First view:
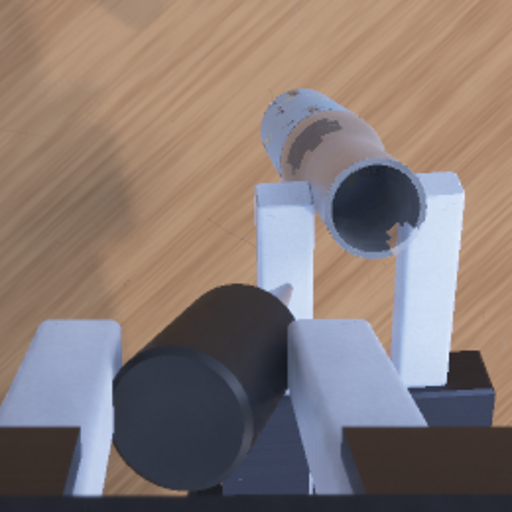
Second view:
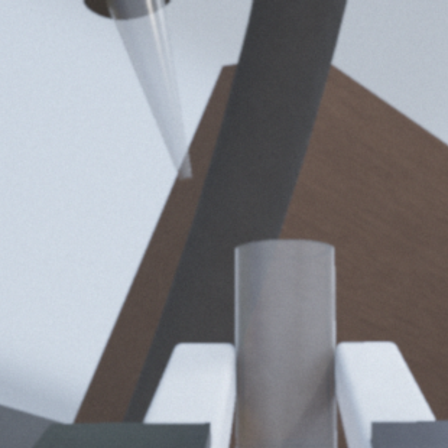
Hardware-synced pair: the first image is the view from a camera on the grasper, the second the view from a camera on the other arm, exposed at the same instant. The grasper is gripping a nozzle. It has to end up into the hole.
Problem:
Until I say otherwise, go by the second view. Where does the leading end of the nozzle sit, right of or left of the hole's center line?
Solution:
Left
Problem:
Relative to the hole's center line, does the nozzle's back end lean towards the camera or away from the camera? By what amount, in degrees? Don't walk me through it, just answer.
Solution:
Away, 2°
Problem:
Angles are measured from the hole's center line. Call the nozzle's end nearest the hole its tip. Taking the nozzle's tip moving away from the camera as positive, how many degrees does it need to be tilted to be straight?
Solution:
2°
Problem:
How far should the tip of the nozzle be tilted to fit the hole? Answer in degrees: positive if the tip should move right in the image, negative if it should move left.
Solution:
-15°
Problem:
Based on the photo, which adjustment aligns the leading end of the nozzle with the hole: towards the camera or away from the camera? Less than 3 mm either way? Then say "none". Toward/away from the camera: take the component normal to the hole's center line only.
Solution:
Away
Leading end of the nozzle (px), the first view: [287, 288]
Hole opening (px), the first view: [375, 209]
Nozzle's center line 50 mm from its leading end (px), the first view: [225, 362]
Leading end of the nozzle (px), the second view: [186, 179]
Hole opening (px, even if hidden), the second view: [284, 250]
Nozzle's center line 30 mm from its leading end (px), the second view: [146, 37]
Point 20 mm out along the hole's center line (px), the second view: [283, 155]
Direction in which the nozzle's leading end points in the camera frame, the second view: [0.27, 0.96, -0.10]
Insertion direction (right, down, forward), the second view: [0.01, 1.00, -0.09]
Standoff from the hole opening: 11 mm
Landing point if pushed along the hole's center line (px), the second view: [186, 237]
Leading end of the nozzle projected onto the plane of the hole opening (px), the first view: [282, 275]
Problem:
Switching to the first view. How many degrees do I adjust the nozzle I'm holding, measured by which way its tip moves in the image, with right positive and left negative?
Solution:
-16°
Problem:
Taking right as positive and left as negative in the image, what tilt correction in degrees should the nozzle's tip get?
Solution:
-16°
